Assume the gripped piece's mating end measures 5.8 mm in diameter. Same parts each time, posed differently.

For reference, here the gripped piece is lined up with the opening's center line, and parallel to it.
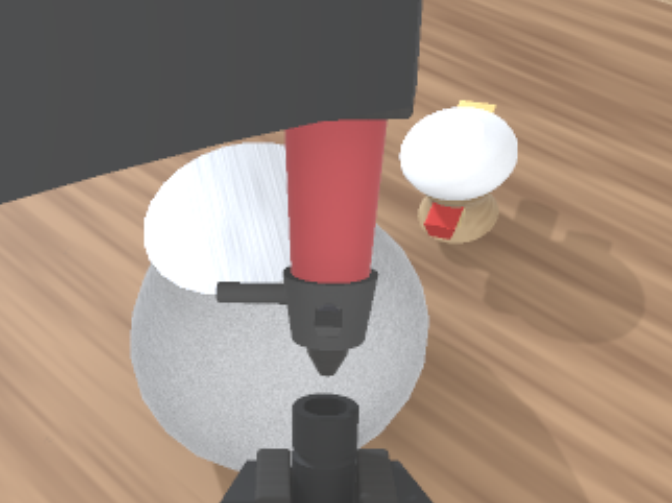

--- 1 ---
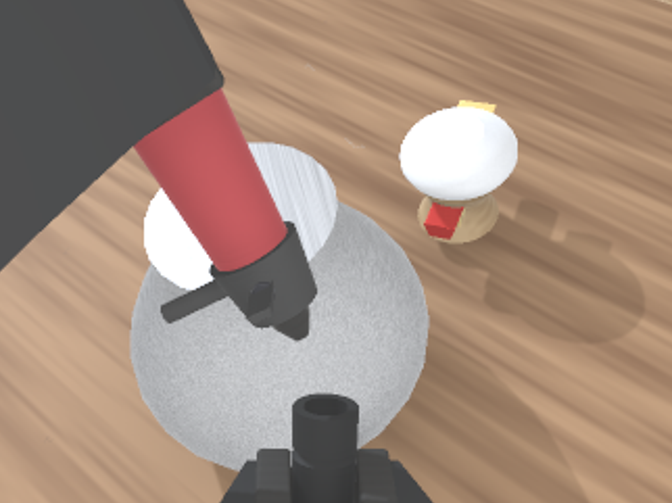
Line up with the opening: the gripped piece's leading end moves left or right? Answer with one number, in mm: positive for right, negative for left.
3.8

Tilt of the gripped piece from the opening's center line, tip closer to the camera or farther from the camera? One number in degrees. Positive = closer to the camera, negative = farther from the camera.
-9.1

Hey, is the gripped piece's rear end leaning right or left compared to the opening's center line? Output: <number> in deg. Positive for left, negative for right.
27.8

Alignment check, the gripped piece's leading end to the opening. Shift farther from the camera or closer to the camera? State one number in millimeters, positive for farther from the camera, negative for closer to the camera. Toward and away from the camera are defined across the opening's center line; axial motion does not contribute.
-0.6

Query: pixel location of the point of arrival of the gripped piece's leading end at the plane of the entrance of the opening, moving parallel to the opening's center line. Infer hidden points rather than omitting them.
(300, 404)

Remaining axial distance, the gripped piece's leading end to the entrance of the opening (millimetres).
10.6 mm

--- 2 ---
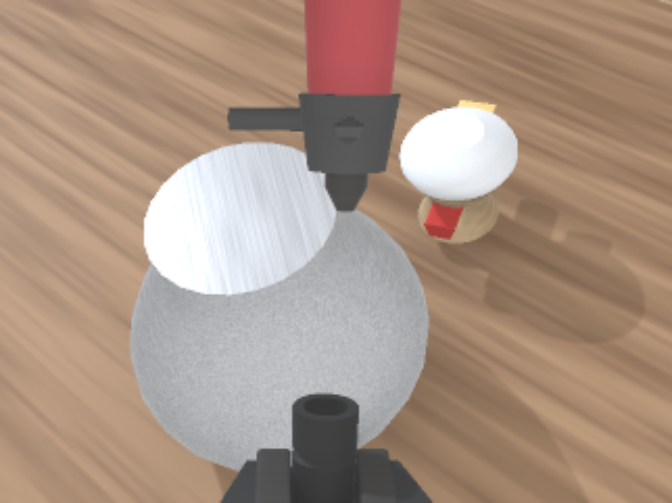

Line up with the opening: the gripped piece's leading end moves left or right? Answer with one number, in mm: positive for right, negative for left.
-1.7

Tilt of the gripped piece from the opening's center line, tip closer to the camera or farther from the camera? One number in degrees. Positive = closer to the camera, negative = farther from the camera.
2.0

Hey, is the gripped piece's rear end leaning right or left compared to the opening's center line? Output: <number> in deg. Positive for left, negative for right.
0.2

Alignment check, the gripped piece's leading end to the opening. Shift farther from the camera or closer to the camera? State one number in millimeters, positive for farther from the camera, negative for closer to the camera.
-2.1

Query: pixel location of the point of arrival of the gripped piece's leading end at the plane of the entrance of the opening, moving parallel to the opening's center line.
(337, 401)

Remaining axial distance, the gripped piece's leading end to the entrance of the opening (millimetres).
28.0 mm

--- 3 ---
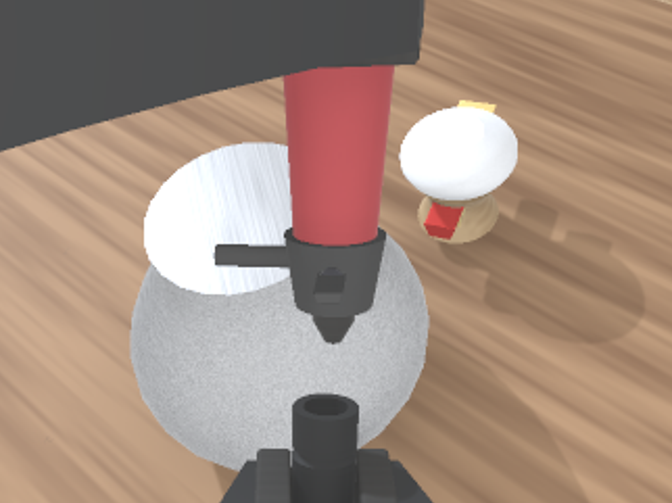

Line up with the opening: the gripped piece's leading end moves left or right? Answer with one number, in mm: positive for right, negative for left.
-0.7

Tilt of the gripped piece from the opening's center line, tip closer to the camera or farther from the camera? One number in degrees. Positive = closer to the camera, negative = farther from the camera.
-3.2

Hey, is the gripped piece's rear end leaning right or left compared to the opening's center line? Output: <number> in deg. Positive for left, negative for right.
0.9

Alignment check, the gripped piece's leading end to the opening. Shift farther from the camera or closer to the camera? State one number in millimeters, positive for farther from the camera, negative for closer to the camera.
4.0

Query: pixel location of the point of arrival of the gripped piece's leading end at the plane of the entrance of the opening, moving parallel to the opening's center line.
(330, 418)

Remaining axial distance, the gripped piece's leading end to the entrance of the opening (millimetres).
11.6 mm

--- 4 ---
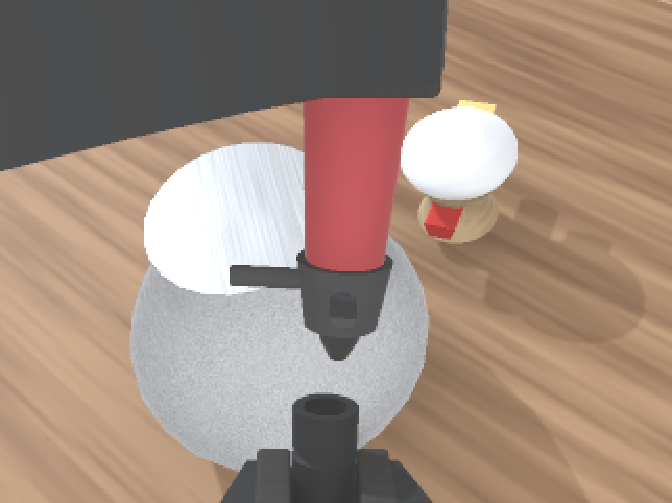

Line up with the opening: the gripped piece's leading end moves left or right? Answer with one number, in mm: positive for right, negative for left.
-1.5

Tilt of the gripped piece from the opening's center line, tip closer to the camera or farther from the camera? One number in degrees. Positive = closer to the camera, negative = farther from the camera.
-4.1

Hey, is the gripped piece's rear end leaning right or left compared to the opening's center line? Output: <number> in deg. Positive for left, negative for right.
-1.6

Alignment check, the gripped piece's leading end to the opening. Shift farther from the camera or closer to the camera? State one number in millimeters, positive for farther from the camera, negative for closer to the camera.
-1.1

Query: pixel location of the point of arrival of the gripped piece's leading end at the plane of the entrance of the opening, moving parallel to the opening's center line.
(336, 403)

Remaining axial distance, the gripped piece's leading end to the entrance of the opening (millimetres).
7.2 mm

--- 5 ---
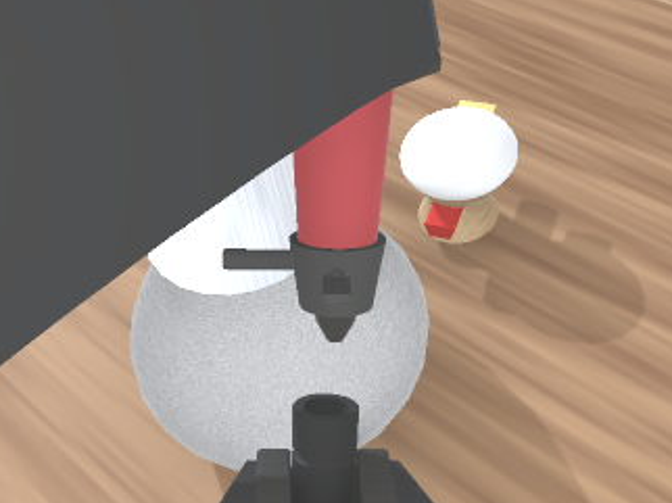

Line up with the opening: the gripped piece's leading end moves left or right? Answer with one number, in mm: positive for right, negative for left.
-1.0

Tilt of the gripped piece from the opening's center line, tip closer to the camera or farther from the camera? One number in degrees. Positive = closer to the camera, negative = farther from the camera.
-3.1

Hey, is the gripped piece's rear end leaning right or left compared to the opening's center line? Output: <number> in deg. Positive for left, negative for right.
0.7

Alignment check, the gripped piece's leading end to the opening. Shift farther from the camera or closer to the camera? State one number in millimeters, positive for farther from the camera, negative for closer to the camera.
-1.2

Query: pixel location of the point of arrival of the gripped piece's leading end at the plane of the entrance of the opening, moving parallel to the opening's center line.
(332, 403)

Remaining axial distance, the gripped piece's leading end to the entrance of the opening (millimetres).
10.0 mm

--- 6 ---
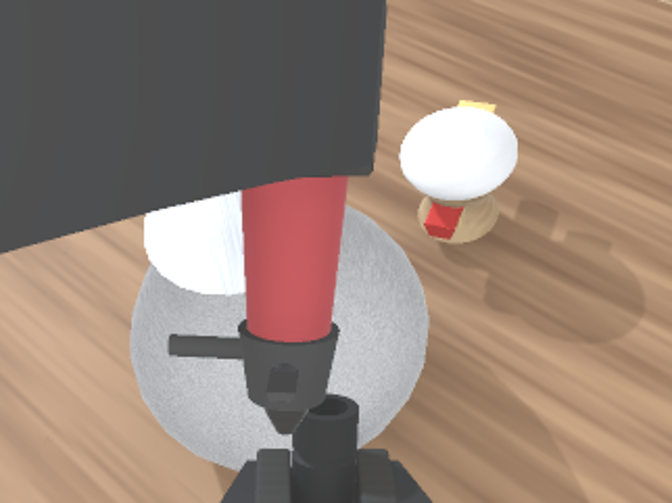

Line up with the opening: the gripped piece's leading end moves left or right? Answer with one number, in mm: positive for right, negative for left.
5.6

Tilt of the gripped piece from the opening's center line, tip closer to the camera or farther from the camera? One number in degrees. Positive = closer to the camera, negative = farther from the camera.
-0.1

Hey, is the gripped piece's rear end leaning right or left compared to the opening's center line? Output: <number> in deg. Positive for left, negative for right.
-1.2

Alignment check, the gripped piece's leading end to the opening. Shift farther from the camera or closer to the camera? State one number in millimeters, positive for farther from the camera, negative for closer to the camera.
9.0

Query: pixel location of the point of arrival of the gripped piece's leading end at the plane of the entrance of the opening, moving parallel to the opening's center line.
(285, 432)

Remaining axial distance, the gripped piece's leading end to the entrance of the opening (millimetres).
0.2 mm

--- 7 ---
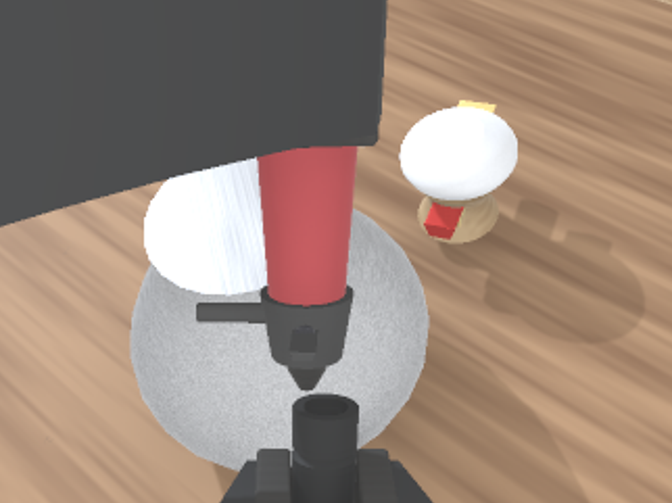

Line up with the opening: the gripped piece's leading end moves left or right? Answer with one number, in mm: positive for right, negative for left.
2.9

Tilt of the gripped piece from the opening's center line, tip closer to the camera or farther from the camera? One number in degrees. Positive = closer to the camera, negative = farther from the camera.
-3.2

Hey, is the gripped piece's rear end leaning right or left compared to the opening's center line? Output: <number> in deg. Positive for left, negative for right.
1.2

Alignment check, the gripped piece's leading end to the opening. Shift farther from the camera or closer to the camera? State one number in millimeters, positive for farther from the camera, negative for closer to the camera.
-1.9

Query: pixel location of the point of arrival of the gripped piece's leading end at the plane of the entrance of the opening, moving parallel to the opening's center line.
(306, 400)

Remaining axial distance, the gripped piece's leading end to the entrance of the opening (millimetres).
2.1 mm
